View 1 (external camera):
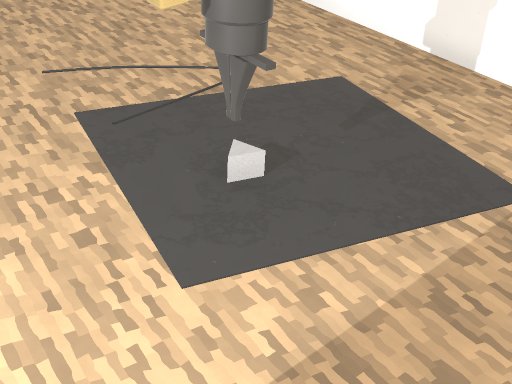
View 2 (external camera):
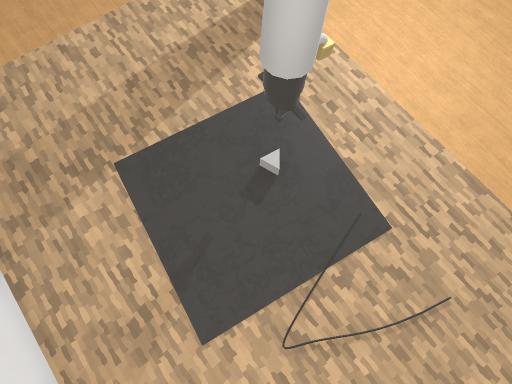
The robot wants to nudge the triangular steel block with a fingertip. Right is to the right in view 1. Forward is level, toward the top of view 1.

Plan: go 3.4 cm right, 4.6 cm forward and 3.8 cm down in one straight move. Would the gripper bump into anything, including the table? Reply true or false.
false
